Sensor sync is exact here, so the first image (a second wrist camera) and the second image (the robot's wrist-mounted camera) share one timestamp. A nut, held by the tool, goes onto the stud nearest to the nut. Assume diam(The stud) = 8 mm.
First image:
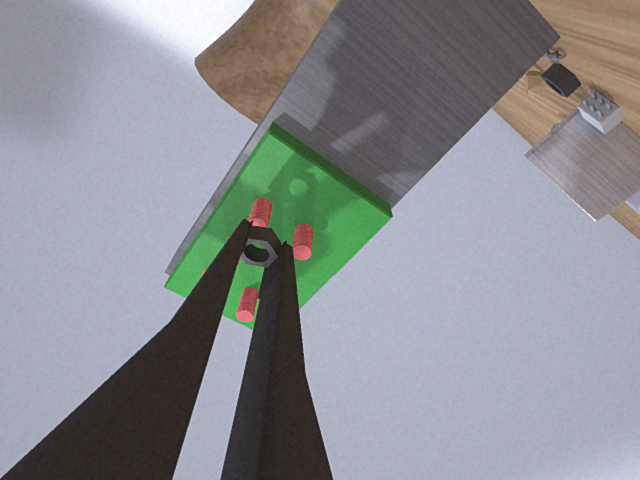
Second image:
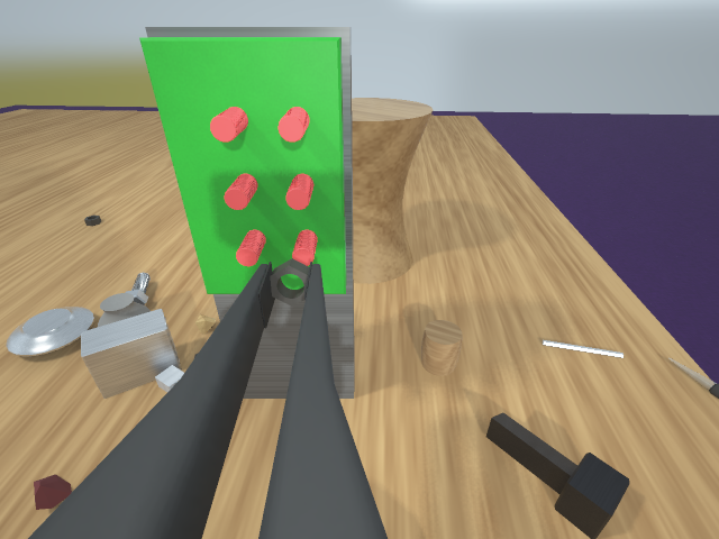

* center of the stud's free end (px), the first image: (257, 226)
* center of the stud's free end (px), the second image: (302, 257)
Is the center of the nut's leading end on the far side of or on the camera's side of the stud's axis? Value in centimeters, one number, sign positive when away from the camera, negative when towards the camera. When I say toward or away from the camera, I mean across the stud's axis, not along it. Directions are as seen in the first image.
-0.2
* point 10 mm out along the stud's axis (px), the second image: (299, 272)
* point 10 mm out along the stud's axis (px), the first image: (252, 241)
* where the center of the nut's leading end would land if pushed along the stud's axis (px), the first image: (265, 224)
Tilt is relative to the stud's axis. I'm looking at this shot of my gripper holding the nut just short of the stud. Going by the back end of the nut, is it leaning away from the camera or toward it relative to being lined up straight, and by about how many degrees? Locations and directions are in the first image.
Away from the camera, 9°
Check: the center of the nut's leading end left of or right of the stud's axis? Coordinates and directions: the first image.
right
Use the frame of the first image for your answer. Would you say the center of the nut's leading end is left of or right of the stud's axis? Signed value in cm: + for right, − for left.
0.3
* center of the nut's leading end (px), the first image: (261, 239)
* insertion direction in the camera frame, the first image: [0.01, -0.57, 0.82]
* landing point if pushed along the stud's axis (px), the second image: (297, 263)
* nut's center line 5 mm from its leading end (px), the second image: (291, 284)
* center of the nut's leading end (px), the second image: (293, 278)
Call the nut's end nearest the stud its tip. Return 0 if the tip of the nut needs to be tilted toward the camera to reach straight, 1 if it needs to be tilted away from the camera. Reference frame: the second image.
0
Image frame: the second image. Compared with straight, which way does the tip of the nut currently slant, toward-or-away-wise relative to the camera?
Away from the camera
